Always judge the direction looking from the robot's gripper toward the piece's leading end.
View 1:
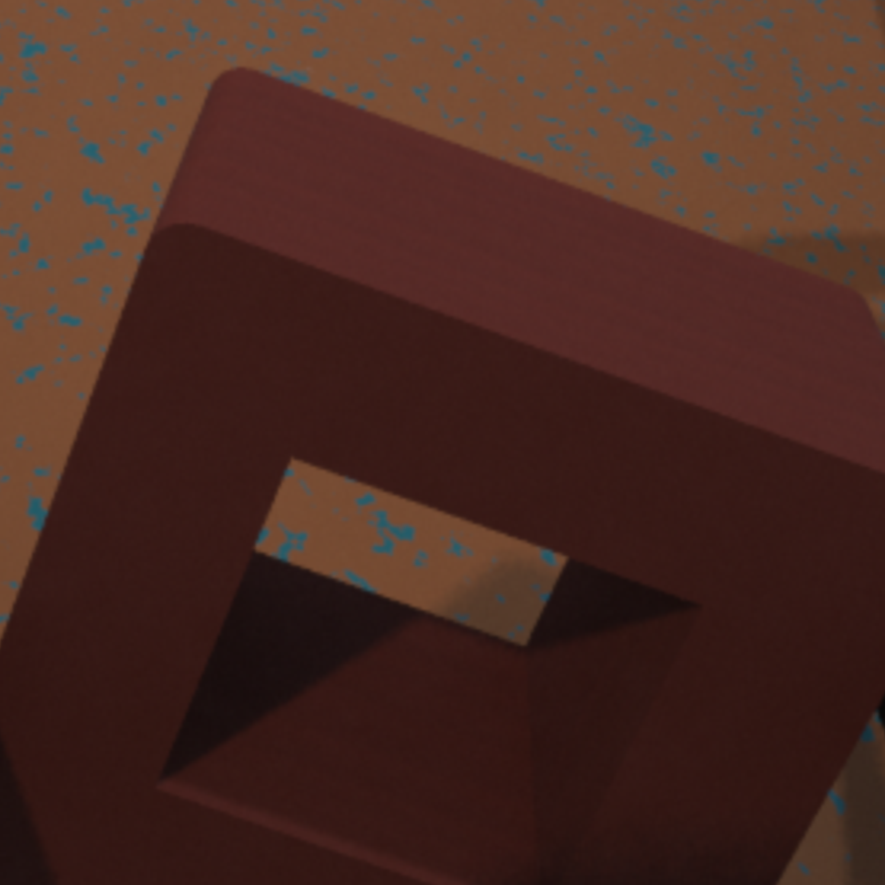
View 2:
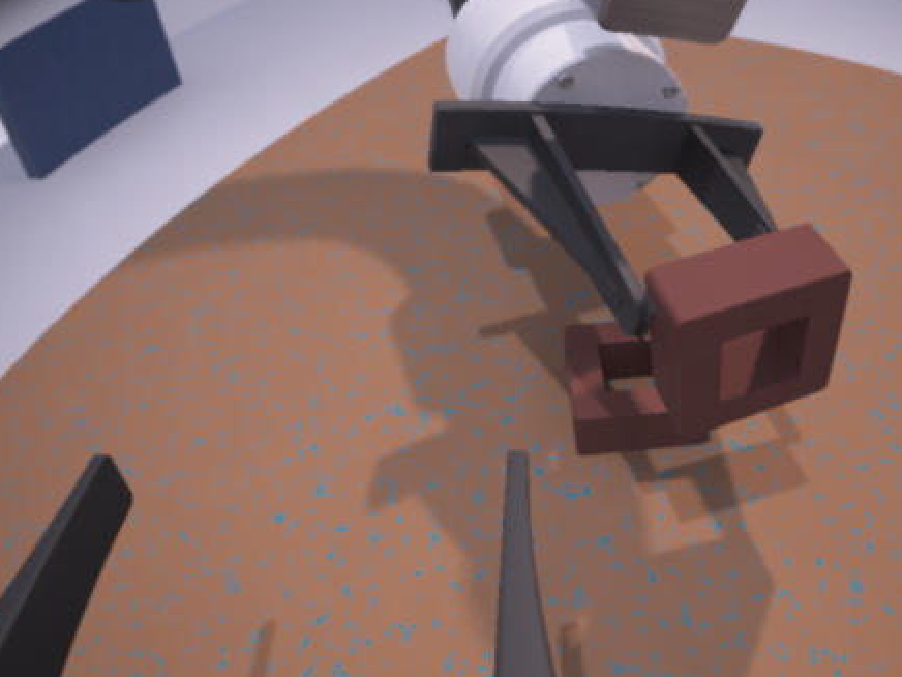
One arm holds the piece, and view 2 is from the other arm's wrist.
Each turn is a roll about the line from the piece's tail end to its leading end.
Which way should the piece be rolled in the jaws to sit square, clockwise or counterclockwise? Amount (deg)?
Counterclockwise, 21°
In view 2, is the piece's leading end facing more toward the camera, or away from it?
Toward
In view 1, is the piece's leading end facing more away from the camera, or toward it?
Away
